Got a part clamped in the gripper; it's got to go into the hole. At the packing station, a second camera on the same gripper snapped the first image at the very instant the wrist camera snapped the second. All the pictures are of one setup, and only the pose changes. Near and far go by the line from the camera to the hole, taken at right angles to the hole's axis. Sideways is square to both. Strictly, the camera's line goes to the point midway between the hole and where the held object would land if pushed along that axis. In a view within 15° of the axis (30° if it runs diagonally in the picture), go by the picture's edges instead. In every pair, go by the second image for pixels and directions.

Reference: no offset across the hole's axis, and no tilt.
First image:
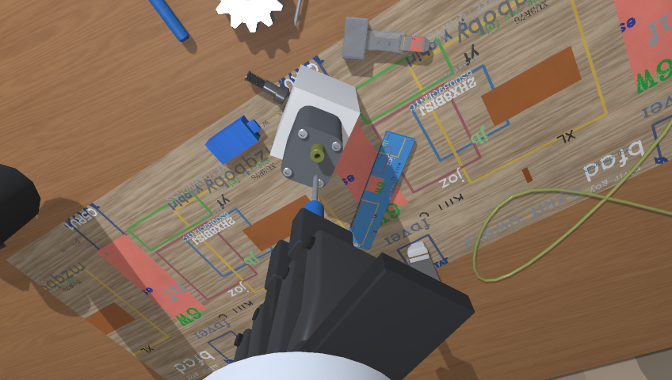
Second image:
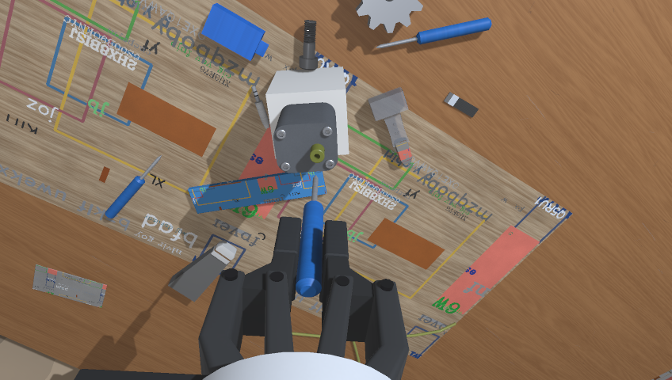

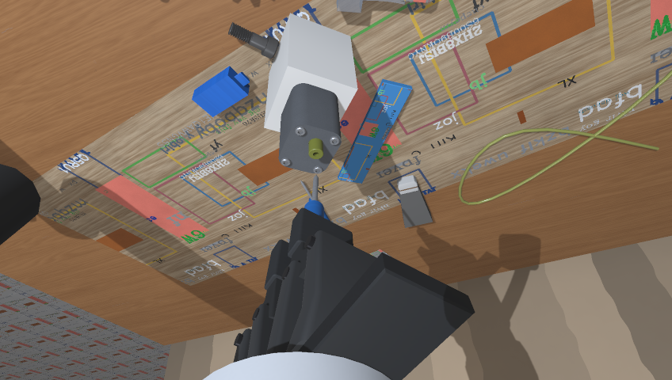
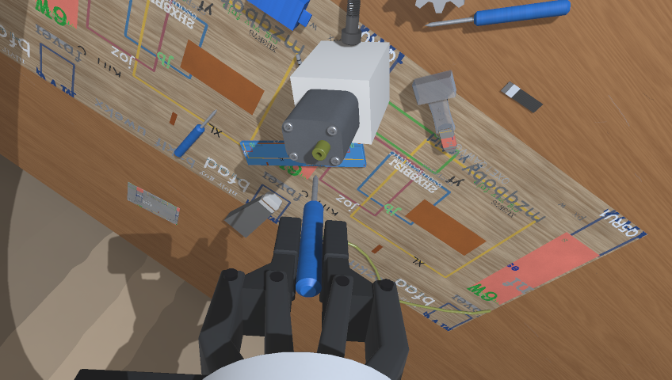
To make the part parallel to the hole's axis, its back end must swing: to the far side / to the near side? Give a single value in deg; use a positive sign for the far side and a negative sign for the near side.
18
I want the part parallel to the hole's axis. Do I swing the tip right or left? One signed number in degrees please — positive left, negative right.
-11
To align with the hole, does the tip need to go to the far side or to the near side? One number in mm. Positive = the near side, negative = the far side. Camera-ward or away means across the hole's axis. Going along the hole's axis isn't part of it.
-5.6
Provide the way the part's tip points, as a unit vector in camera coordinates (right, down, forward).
[-0.02, -0.49, 0.87]
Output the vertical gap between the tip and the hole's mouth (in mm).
23.4
